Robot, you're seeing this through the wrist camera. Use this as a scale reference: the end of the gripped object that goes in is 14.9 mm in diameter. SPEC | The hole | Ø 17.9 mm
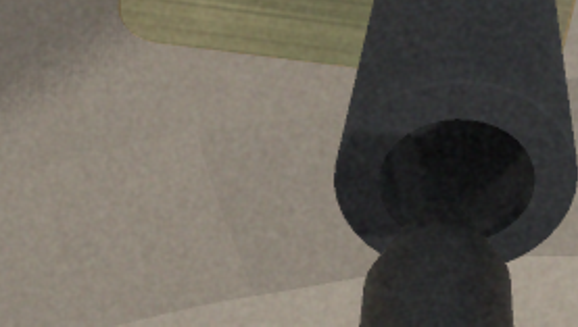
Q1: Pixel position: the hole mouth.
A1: (457, 183)
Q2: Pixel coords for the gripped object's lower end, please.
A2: (439, 217)
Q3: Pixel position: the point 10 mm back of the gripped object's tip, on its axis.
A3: (437, 297)
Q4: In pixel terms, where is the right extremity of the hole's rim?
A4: (534, 184)
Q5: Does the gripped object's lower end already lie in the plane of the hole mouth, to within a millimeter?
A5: No
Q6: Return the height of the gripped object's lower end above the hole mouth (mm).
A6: 4 mm
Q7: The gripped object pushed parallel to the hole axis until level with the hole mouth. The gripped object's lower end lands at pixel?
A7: (440, 192)
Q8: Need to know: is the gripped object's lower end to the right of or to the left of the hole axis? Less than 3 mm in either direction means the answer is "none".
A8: none
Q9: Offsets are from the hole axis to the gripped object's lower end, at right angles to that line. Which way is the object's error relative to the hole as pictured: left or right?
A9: Left
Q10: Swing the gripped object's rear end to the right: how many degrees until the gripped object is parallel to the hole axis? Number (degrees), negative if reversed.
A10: -2.3
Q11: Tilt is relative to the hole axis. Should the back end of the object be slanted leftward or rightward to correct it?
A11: It should be slanted leftward.
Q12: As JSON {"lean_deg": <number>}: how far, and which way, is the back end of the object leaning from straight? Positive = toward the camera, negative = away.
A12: {"lean_deg": -2.9}
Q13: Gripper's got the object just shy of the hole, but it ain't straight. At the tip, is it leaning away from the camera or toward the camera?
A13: Toward
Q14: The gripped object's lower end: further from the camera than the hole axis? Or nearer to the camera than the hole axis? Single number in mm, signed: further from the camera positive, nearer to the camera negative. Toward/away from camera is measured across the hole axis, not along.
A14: 1
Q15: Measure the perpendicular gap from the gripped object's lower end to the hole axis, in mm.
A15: 2 mm
